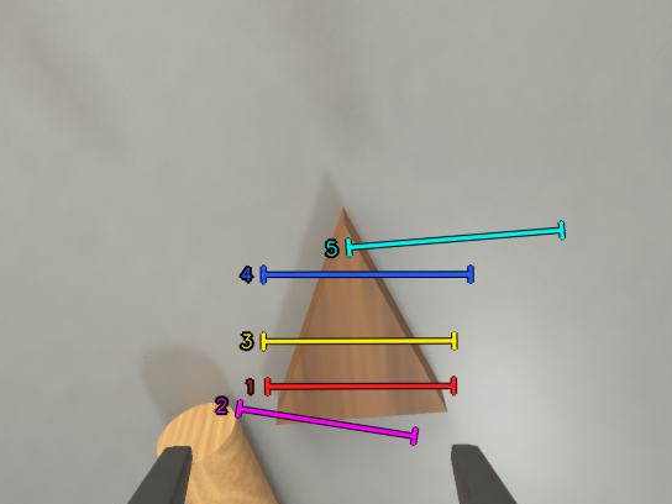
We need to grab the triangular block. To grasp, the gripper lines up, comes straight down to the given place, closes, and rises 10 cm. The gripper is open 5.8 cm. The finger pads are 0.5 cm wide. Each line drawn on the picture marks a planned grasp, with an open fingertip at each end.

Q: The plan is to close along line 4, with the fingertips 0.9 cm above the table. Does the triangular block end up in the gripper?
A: Yes
